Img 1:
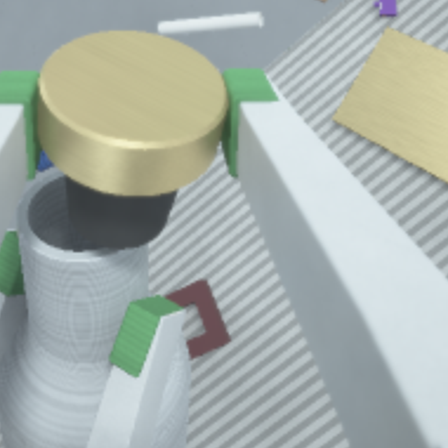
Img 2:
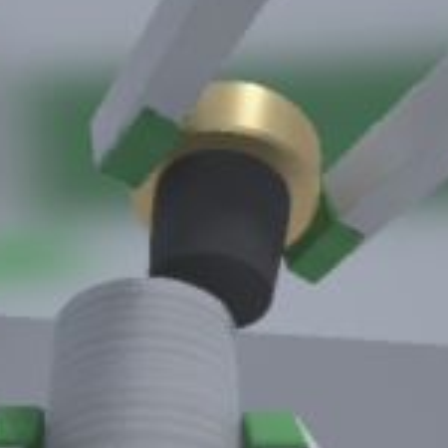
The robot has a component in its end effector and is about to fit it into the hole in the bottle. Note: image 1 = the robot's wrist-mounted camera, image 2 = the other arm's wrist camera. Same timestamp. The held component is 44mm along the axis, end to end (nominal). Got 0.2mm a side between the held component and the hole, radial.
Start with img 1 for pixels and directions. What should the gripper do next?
Tilt the component's rear end 6.1° left and 4.4° away from the camera, pivoting on its leading end. Move the component 9.8 mm left and 10.2 mm away from the camera. Then slide it straight in.
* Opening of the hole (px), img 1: (83, 209)
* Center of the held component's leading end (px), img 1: (118, 208)
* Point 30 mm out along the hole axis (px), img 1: (78, 125)
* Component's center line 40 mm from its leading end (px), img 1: (133, 92)
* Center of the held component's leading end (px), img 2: (209, 294)
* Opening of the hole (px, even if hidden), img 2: (144, 333)
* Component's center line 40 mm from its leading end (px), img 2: (226, 165)
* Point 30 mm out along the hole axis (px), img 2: (146, 227)
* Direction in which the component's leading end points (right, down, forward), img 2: [-0.14, 0.84, -0.52]
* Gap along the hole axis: 9.3 mm
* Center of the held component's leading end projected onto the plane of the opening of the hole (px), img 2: (210, 329)
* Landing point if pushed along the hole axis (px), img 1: (118, 233)
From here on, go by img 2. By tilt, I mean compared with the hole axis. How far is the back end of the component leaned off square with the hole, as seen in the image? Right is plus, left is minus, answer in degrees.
7.5°
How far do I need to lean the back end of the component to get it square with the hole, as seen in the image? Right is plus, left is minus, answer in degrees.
-7.5°
